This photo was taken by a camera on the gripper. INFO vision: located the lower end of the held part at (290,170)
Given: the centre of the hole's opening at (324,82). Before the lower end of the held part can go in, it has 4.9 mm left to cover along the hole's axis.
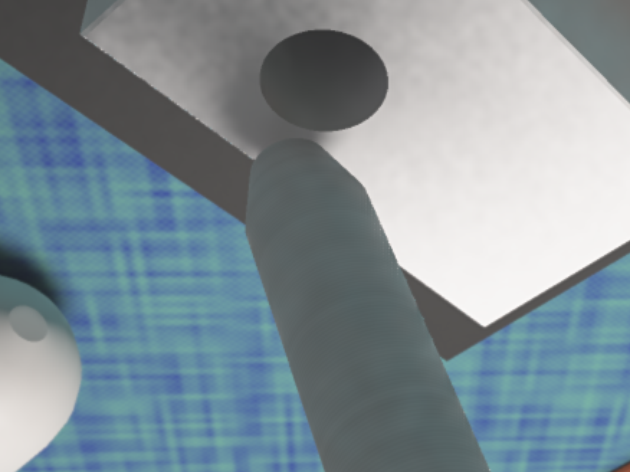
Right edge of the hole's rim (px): (388,85)
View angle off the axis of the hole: 38.2°
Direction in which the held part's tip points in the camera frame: [-0.34, -0.69, 0.64]
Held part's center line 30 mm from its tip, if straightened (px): (280,415)
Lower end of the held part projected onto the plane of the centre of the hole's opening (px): (291,137)

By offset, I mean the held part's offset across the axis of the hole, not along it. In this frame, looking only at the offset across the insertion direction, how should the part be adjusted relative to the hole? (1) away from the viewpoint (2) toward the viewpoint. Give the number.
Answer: 2

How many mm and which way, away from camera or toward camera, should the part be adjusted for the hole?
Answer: 7.2 mm toward the camera.

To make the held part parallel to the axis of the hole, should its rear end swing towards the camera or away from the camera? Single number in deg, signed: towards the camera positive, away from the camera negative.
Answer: -2.8

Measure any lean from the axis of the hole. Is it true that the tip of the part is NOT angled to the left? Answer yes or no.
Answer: no
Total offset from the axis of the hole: 7.9 mm
